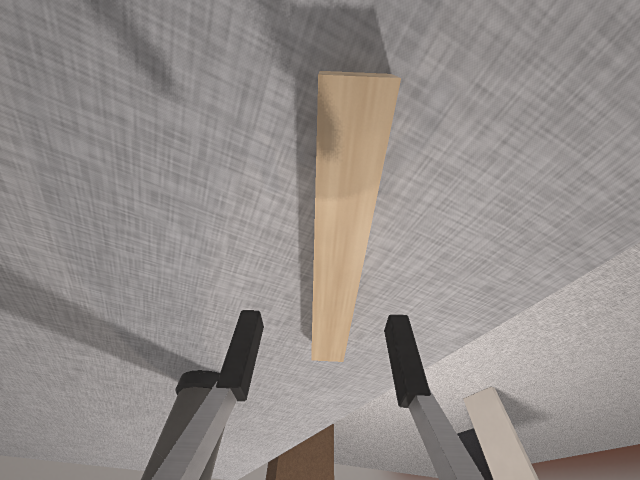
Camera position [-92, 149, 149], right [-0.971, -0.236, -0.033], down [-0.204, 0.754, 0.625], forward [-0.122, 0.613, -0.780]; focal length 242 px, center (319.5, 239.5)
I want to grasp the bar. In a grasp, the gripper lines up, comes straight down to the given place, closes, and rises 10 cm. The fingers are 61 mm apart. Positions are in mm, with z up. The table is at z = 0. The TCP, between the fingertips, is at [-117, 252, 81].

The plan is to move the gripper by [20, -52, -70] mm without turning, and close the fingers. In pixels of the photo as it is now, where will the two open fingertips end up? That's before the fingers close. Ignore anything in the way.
[262, 158] and [367, 159]

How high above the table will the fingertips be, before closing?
11 mm

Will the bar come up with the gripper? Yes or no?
No
